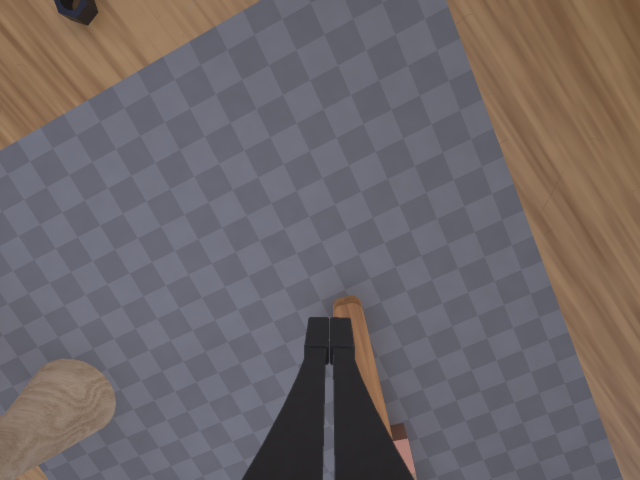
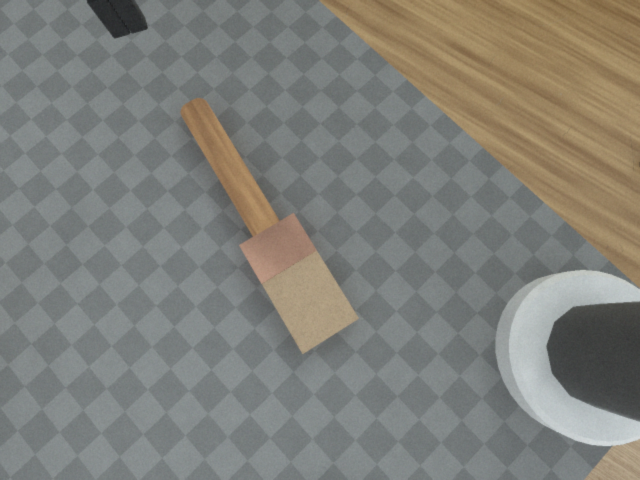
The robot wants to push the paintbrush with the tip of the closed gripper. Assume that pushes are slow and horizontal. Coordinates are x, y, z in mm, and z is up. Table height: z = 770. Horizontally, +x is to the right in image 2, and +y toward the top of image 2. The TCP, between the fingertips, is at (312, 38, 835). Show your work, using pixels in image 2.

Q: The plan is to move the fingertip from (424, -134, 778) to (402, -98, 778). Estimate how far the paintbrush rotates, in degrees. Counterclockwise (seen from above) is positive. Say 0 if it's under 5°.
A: Center of mass: (267, 231)
Path: (354, 374) to (314, 308)
The line of the push goes through the center of mass.
That leaves almost no lever to turn it.
Answer: 0
